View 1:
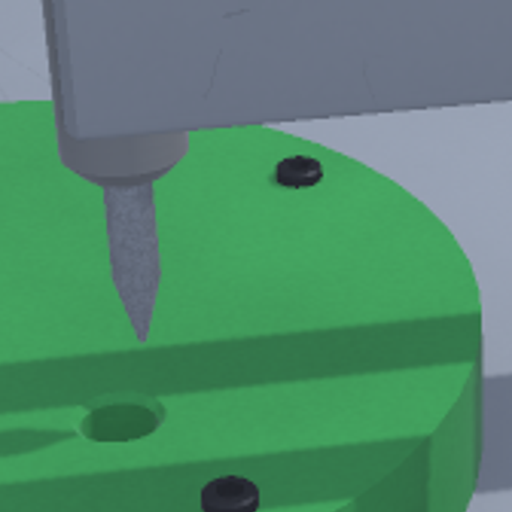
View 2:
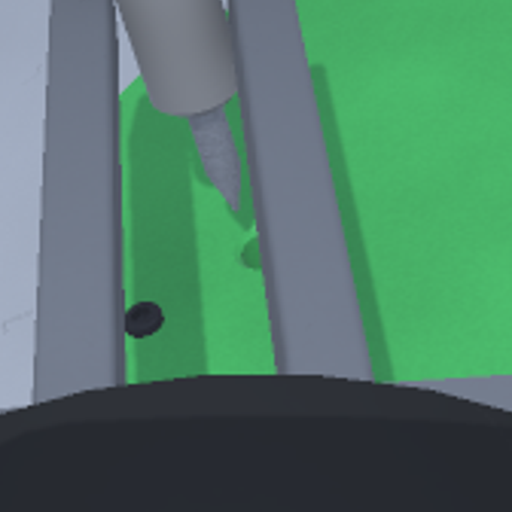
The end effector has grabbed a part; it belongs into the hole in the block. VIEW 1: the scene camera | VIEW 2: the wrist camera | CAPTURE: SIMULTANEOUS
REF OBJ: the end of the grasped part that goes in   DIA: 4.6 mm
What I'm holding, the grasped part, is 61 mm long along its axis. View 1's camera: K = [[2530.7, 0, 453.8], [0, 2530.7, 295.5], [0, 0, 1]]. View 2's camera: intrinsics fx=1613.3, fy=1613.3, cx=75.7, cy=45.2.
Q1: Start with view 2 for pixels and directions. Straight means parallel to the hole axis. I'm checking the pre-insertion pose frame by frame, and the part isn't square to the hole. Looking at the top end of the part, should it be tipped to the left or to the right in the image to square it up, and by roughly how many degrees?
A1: To the left, about 3°
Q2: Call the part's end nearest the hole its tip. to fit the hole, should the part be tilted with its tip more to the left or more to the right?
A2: right
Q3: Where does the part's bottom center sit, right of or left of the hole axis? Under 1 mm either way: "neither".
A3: left
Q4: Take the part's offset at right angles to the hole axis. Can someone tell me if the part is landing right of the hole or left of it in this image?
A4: It's landing left of it.
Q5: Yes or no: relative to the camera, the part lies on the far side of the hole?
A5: No
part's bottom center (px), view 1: [142, 340]
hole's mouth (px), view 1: [118, 416]
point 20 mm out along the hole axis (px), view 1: [102, 236]
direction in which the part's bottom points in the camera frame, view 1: [0.03, 0.89, 0.46]
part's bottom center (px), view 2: [236, 209]
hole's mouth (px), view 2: [266, 244]
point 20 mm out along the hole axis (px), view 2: [222, 128]
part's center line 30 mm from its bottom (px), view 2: [174, 18]
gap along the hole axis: 9.2 mm
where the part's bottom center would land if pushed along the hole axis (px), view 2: [257, 261]
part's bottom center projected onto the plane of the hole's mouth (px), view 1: [149, 422]
